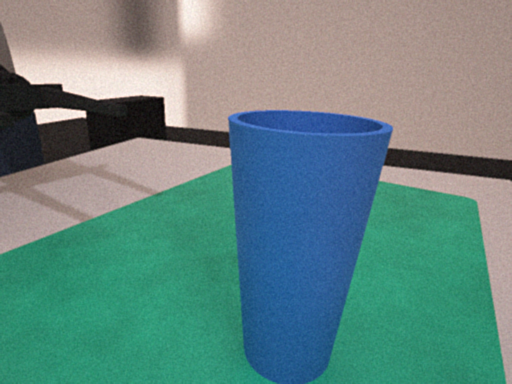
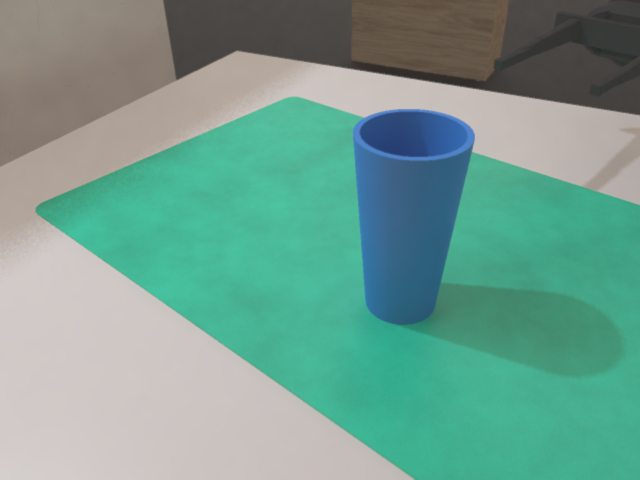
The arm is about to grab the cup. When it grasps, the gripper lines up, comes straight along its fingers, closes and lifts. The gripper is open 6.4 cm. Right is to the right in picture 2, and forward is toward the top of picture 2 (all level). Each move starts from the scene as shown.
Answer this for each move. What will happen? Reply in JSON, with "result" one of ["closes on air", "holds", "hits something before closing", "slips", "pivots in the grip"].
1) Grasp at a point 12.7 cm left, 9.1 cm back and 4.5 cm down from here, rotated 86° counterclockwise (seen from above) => {"result": "closes on air"}
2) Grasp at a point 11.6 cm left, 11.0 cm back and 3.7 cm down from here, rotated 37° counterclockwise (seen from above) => {"result": "hits something before closing"}
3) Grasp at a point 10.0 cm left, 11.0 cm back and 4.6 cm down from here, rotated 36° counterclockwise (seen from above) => {"result": "holds"}
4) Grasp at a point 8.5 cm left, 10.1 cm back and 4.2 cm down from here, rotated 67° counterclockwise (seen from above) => {"result": "hits something before closing"}
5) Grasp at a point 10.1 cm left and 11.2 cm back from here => {"result": "holds"}
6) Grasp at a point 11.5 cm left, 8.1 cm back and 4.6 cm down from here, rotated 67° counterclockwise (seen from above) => {"result": "closes on air"}
